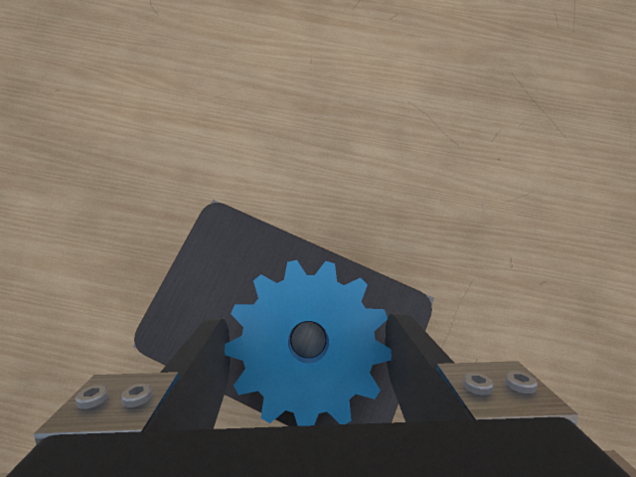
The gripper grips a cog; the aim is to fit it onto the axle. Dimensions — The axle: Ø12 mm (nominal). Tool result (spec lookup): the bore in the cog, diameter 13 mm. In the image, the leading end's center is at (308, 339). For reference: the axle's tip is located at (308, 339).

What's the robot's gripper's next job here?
It's lined up and straight, so slide it straight on.
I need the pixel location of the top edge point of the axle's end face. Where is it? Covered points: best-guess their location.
(308, 322)
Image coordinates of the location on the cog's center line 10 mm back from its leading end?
(308, 341)
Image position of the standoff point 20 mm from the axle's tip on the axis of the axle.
(308, 344)
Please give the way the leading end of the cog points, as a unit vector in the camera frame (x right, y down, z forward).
[-0.01, 0.21, 0.98]
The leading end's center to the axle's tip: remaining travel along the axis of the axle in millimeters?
Unclear from nearly end-on: probably 0 to 10 mm. A look from the side would settle it.
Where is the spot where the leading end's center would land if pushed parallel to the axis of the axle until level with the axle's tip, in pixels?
(308, 339)
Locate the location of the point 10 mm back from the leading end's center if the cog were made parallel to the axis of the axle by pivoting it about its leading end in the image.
(308, 341)
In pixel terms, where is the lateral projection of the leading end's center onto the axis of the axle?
(308, 339)
